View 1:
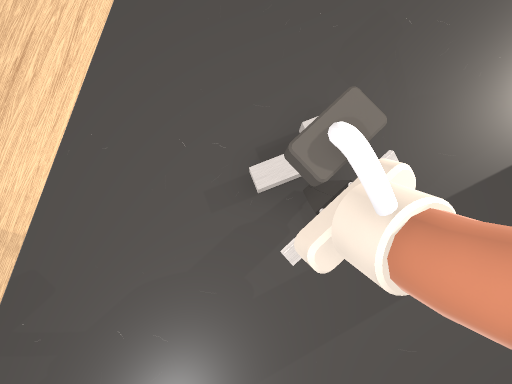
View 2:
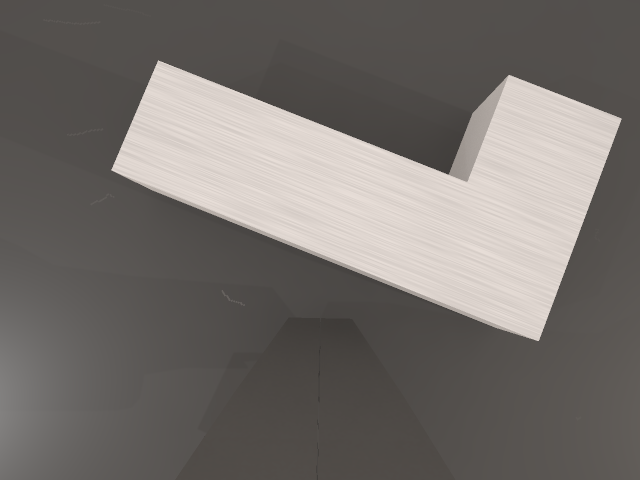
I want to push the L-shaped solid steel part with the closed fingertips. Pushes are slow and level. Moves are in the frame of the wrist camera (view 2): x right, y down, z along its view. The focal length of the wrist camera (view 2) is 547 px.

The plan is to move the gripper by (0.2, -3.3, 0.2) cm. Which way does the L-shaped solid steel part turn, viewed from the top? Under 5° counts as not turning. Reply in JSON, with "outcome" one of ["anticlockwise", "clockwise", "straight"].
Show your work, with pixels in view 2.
The push goes from (319, 339) to (328, 196).
In view 2, it goes mostly up.
The center of mass is at (379, 197). Projected to the push's height, it's at (376, 201).
The push's line passes left of the center of mass.
Pushing up, left of the center of mass, turns it clockwise.
Answer: {"outcome": "clockwise"}
